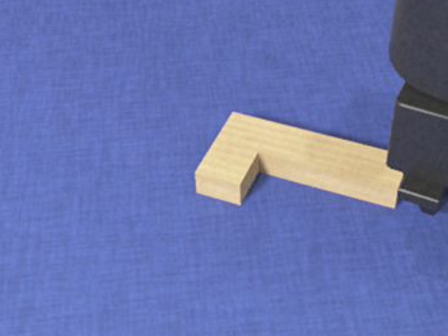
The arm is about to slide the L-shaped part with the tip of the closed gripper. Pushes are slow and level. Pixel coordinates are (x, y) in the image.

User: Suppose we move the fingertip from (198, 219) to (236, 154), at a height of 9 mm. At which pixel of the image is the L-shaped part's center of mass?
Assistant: (293, 161)

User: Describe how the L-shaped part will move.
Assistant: It slides, and turns clockwise by about 25° (seen from above).
